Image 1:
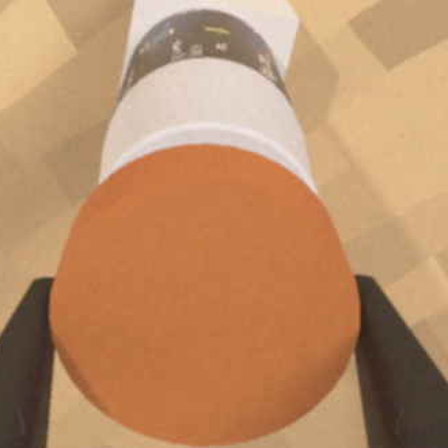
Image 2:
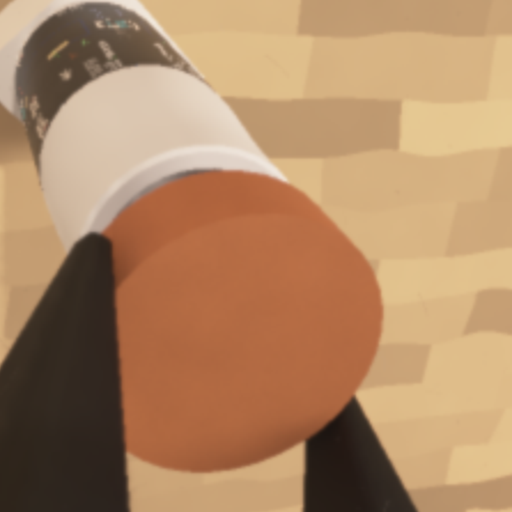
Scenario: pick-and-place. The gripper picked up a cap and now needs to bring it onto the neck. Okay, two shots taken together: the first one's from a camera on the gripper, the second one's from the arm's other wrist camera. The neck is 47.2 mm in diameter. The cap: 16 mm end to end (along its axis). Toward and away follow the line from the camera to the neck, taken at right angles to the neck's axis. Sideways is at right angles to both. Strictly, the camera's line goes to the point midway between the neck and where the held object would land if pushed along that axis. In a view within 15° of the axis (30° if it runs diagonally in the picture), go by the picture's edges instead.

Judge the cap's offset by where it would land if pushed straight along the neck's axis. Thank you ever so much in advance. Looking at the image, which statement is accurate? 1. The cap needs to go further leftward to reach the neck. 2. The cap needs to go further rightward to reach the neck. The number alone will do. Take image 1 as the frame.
2
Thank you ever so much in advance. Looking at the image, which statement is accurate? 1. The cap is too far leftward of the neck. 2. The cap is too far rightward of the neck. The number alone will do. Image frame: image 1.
1
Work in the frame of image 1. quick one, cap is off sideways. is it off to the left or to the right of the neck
to the left
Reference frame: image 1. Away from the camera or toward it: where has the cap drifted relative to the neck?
Away from it
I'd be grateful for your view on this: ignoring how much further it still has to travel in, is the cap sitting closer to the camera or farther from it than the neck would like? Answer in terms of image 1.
farther
